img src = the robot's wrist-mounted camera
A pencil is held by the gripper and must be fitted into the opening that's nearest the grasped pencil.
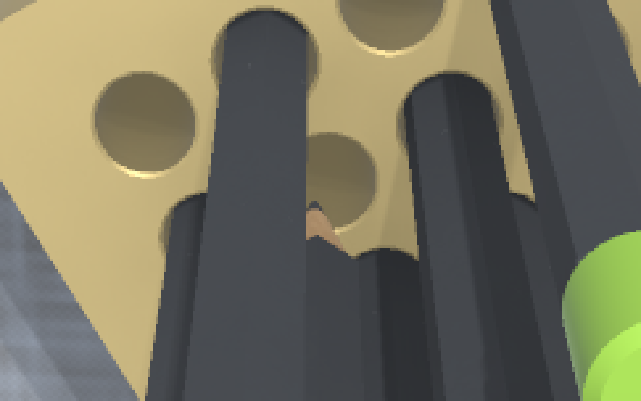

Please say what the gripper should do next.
Shift the pencil 1.5 mm to the right and 2.4 mm nearer to the camera. Then push it straight in.

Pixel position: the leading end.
(314, 204)

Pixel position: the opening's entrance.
(327, 183)

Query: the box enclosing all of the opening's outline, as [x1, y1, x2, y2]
[278, 135, 376, 230]

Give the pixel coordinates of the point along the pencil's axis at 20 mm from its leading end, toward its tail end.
(314, 280)

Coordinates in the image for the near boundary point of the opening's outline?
(327, 135)

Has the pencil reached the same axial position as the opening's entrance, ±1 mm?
yes

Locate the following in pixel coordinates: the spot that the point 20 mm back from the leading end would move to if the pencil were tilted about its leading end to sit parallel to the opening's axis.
(314, 280)

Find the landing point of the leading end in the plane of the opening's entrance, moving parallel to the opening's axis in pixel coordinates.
(314, 204)

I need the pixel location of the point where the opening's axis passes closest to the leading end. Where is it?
(327, 184)
